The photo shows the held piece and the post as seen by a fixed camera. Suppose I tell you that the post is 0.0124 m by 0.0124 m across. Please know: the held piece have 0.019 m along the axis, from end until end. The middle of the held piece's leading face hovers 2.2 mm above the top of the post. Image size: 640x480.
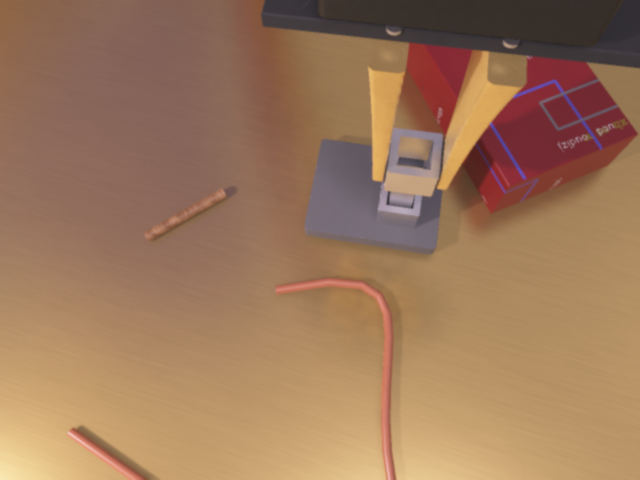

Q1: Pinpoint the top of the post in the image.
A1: (411, 155)
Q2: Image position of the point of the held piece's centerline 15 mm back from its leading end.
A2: (414, 157)
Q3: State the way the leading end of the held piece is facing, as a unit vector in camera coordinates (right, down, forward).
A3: [0.03, 0.36, 0.93]
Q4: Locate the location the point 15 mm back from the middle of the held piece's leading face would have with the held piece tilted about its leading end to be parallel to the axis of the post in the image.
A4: (414, 157)
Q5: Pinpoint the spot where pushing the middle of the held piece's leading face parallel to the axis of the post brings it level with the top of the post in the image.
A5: (409, 174)
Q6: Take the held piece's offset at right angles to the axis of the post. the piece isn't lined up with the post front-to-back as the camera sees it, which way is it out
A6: forward, toward the camera
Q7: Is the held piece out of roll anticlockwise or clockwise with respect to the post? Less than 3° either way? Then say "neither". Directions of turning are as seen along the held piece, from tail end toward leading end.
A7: neither
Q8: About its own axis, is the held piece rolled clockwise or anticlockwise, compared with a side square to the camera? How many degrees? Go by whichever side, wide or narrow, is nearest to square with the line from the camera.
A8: Anticlockwise, 8°
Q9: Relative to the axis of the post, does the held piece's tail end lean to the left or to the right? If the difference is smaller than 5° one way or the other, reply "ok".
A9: ok
